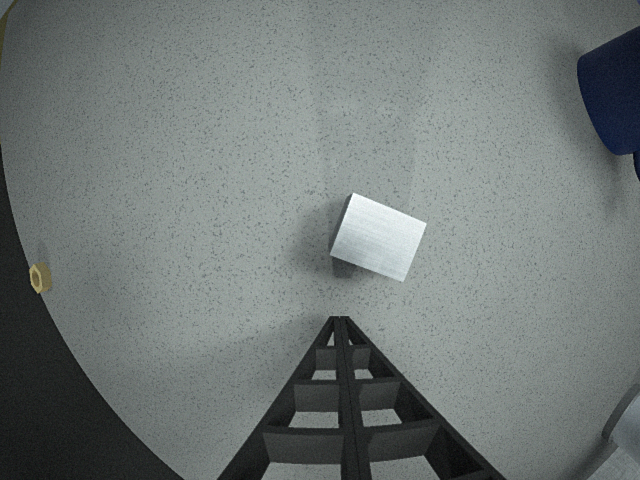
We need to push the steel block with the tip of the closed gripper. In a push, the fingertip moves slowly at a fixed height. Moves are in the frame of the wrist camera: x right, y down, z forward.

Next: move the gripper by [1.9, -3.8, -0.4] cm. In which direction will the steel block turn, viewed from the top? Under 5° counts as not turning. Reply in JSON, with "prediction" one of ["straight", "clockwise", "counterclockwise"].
{"prediction": "counterclockwise"}

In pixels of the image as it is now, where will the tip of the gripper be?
[385, 234]

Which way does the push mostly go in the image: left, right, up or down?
up
